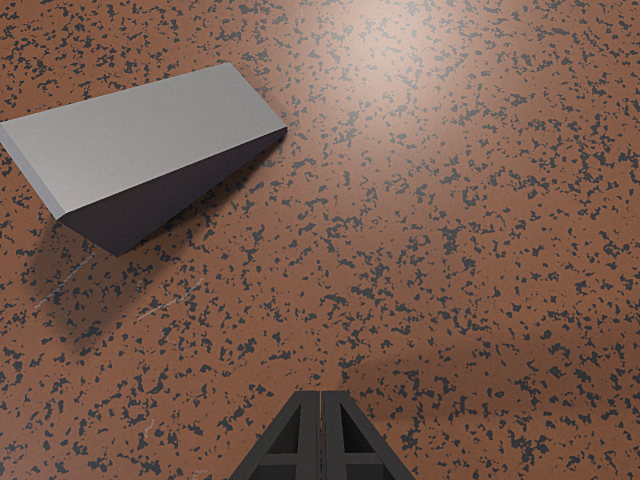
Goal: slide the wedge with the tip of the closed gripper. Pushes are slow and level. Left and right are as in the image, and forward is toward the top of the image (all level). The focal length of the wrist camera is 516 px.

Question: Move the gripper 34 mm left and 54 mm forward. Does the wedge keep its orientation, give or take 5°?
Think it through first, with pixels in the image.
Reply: The push goes from (320, 415) to (169, 164).
In the image, it goes mostly up.
The center of mass is at (140, 157). Projected to the push's height, it's at (144, 162).
The push's line passes right of the center of mass.
Pushing up, right of the center of mass, turns it counterclockwise.
Answer: No.

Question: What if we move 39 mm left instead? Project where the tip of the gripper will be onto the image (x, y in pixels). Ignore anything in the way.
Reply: (126, 415)
